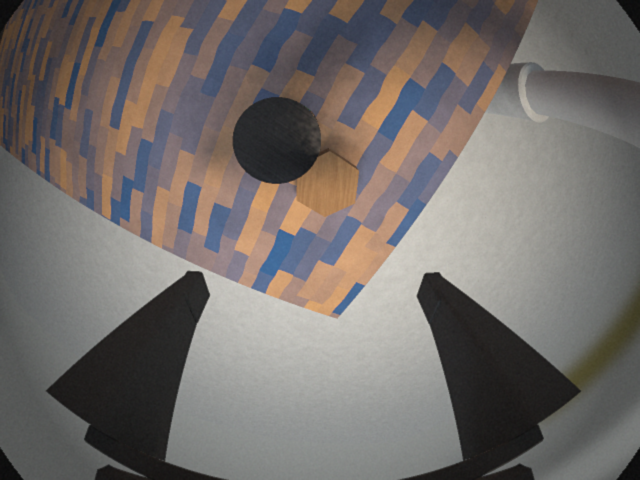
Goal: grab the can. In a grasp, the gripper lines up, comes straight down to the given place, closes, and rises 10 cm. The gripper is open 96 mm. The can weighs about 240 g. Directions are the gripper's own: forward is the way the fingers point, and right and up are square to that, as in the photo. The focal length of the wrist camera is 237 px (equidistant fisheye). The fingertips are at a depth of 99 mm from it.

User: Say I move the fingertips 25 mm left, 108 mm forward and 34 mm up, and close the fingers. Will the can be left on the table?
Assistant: No.

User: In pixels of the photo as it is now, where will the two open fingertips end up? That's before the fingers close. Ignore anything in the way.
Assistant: [223, 159] and [344, 157]

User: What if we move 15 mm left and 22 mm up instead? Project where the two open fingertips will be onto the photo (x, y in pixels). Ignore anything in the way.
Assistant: [164, 240] and [398, 242]

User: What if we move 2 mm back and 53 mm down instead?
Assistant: [232, 352] and [394, 352]
